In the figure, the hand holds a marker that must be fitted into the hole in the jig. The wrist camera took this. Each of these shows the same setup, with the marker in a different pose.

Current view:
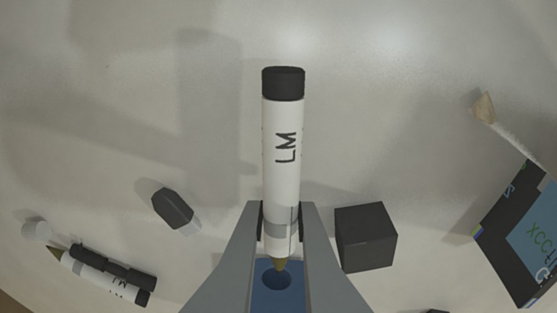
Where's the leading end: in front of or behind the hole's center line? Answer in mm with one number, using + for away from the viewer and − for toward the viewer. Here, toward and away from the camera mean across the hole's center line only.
-5.9
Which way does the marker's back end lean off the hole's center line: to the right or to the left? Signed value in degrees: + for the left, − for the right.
6.7
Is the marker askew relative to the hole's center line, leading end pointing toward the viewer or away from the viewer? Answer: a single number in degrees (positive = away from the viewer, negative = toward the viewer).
-1.1
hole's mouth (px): (276, 277)
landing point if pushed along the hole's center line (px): (276, 285)
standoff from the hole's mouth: 11.4 mm

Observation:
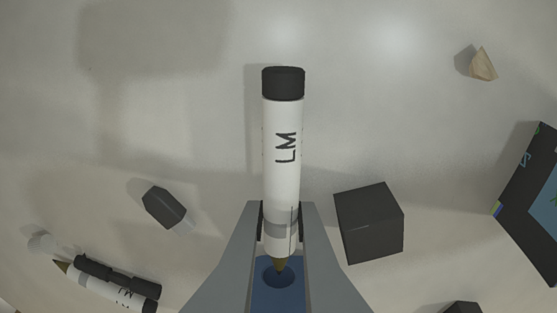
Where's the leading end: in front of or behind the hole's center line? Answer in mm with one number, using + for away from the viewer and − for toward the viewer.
0.0
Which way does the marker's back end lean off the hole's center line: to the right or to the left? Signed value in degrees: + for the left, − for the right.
0.0
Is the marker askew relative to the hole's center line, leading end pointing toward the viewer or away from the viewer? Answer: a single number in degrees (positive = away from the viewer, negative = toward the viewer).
0.0
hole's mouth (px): (278, 274)
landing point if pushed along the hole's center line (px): (278, 274)
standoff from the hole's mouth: 0.7 mm

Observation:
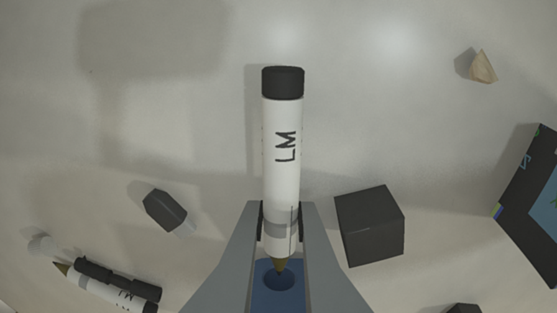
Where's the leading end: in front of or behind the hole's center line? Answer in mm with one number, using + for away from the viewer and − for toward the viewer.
0.5
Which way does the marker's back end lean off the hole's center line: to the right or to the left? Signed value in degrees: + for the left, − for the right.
0.1
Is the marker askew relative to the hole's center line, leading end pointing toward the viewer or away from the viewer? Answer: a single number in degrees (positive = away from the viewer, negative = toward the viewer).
-0.1
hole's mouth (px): (279, 277)
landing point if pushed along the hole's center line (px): (279, 276)
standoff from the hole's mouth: 1.9 mm

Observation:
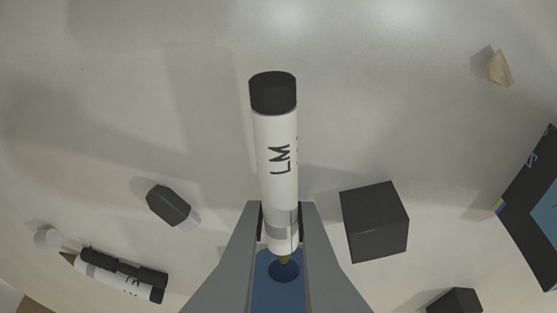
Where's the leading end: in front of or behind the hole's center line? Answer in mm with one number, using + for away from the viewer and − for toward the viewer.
1.9
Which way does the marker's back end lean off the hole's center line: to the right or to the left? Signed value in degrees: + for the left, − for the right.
3.3
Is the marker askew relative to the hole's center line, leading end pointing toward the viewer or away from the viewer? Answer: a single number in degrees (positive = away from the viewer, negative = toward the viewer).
1.8
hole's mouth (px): (283, 268)
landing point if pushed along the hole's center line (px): (283, 265)
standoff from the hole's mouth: 0.2 mm

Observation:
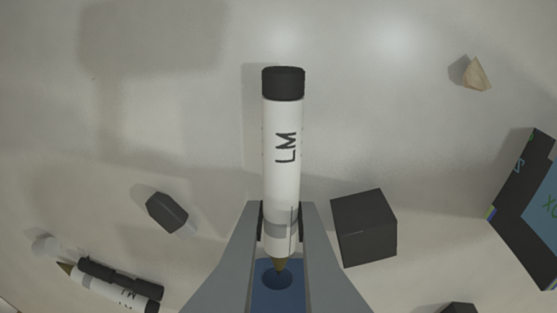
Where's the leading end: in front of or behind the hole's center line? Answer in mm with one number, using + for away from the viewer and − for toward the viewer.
-2.9
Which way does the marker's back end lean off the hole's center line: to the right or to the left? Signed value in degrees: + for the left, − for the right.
0.0
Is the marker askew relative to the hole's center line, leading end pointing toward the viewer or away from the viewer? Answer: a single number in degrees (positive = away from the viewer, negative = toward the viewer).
0.0
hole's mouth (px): (277, 276)
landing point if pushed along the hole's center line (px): (278, 280)
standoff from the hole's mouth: 6.2 mm

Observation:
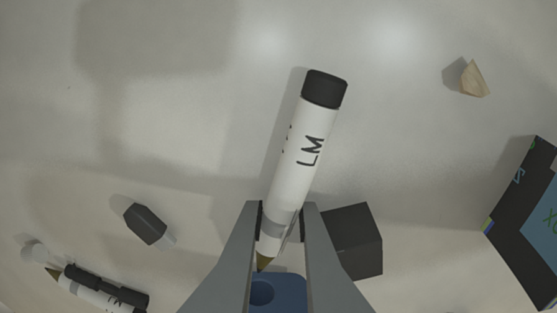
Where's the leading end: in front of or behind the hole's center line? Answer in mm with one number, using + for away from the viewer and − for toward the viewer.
6.5
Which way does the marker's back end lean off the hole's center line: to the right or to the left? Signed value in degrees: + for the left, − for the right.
-15.0
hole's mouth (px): (258, 291)
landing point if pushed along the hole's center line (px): (258, 282)
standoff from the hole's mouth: 9.1 mm

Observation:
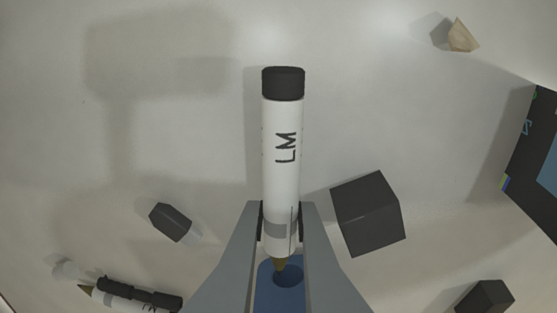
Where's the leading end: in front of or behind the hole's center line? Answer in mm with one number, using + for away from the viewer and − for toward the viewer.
-1.0
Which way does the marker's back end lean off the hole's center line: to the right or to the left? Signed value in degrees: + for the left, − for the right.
-8.5
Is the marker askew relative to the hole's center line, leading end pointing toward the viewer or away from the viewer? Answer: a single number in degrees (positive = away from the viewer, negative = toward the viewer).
1.8
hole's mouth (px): (287, 274)
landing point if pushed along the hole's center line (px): (279, 277)
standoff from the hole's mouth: 3.0 mm

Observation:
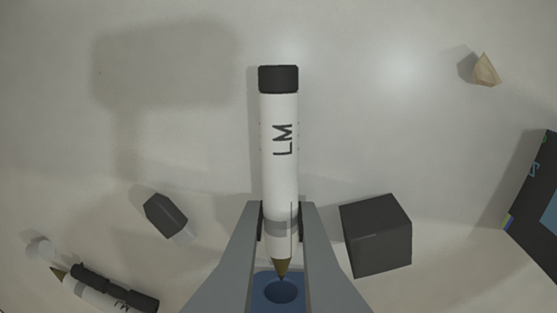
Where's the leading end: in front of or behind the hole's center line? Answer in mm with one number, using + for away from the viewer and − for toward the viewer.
5.1
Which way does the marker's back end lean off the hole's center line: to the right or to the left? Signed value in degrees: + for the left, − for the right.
2.1
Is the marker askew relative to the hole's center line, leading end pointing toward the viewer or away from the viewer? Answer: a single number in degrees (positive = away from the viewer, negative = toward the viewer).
0.0
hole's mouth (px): (281, 290)
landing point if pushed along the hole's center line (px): (281, 283)
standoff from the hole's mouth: 2.7 mm
